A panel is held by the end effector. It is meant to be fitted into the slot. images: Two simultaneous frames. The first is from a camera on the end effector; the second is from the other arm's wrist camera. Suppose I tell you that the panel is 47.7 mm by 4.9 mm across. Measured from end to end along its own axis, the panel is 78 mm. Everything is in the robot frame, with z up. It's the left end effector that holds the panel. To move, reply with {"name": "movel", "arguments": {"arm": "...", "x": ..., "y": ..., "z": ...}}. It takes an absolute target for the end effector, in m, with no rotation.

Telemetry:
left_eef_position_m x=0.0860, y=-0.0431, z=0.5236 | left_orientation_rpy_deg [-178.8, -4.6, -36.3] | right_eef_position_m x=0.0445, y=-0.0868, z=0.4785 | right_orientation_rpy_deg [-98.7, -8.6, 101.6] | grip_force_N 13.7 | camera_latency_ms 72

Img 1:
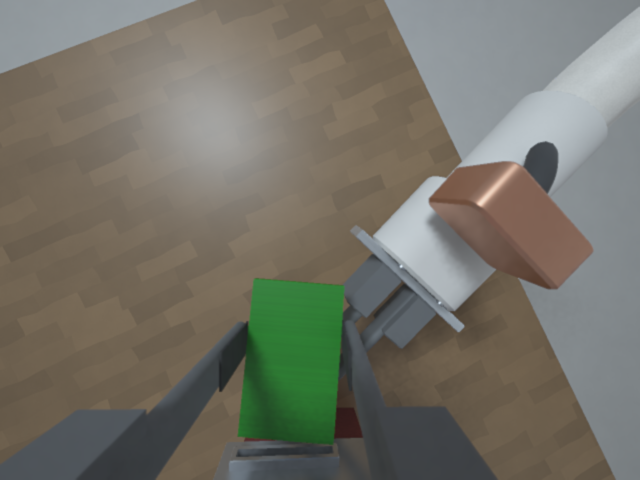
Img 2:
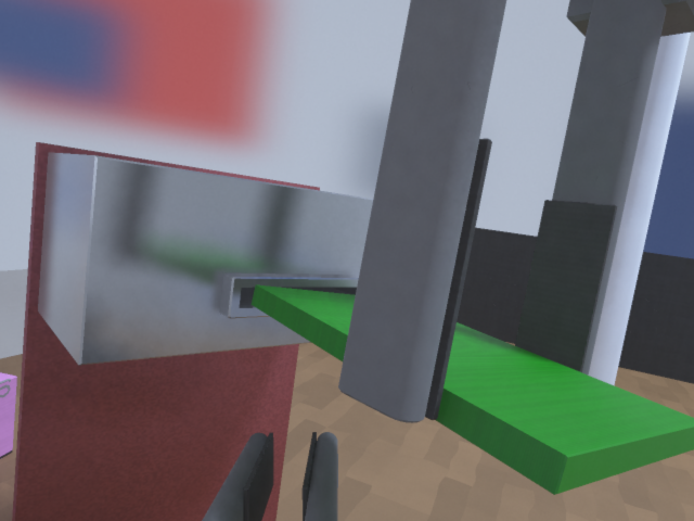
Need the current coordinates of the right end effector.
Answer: x=0.0445, y=-0.0868, z=0.4785
